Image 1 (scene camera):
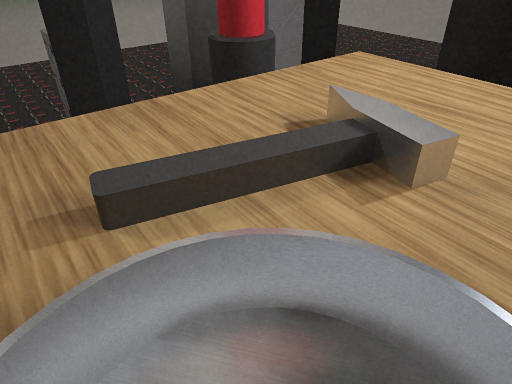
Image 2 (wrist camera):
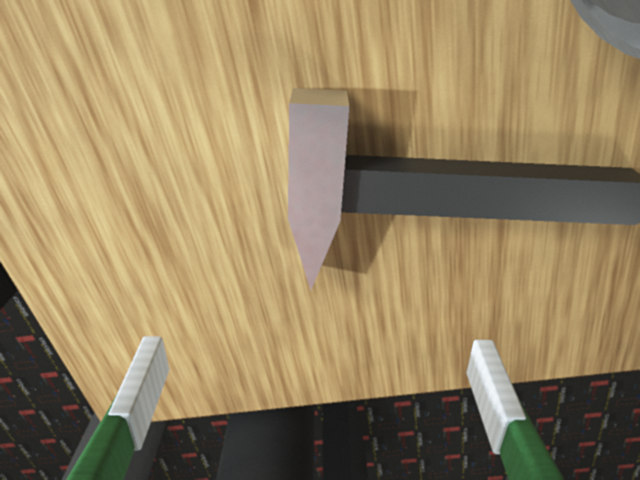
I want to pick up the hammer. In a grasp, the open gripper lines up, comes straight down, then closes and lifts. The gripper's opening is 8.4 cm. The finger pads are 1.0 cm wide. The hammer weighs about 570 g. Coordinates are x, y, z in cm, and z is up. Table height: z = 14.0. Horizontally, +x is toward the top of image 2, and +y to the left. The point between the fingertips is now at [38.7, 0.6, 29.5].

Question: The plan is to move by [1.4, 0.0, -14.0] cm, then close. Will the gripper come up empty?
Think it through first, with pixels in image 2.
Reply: Open fingertips: [237, 133] and [402, 135]
Their height above the table: 1.5 cm
Way in: clear.
The fingers overlap it by 1.3 cm from their tips.
Width at the pads: 2.8 cm
Once gripped, the pads press on it head-on.
Weight: about 570 g
Center of mass: [332, 179], 2.7 cm horizontally from the middle of where it's gripped
The pads can hold that.
Answer: No
